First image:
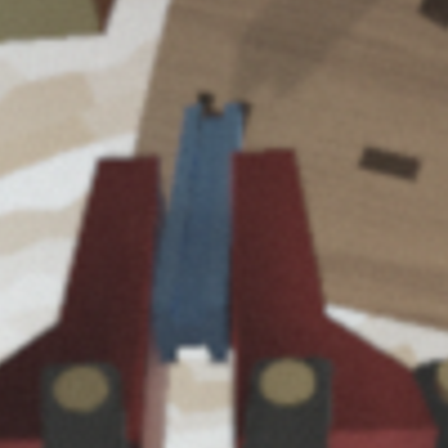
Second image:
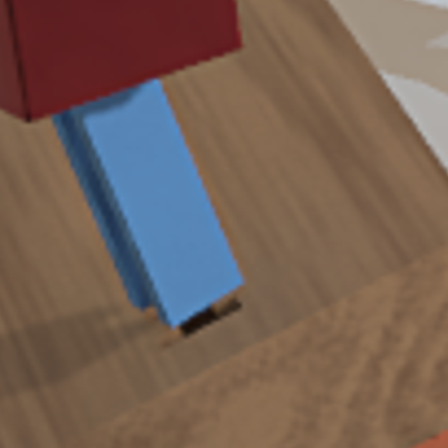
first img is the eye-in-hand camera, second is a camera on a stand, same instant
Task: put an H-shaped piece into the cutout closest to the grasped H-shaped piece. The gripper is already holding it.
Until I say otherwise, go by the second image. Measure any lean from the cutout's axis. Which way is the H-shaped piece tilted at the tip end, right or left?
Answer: Left
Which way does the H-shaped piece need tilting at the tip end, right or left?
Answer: Right
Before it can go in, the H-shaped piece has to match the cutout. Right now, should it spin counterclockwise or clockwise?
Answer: clockwise
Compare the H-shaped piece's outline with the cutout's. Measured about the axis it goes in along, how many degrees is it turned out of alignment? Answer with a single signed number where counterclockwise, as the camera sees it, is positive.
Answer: +17 degrees
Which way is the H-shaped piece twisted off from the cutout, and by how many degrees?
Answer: Counterclockwise, 17°
